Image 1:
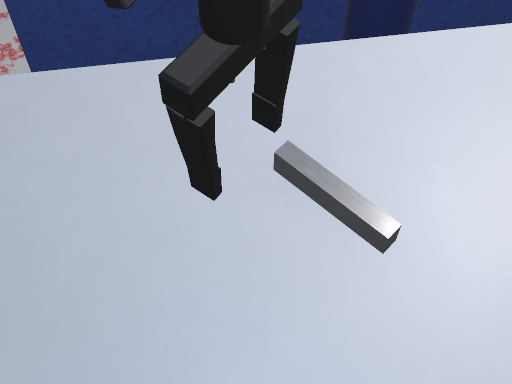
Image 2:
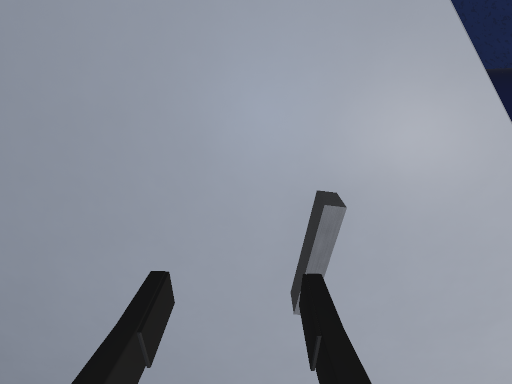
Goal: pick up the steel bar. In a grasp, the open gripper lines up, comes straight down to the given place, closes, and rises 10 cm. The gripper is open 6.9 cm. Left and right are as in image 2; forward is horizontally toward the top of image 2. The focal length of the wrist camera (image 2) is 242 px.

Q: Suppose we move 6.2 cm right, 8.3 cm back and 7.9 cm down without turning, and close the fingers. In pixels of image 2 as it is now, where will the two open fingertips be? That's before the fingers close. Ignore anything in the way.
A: [274, 287] and [344, 288]

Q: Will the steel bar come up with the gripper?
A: No.

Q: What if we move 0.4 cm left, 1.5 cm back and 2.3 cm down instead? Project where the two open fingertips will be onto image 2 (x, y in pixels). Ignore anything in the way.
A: [180, 276] and [286, 278]

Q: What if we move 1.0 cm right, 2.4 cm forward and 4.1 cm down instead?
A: [203, 210] and [309, 212]

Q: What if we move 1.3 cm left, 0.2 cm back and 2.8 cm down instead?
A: [167, 255] and [273, 257]

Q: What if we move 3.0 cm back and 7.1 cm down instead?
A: [204, 248] and [284, 249]
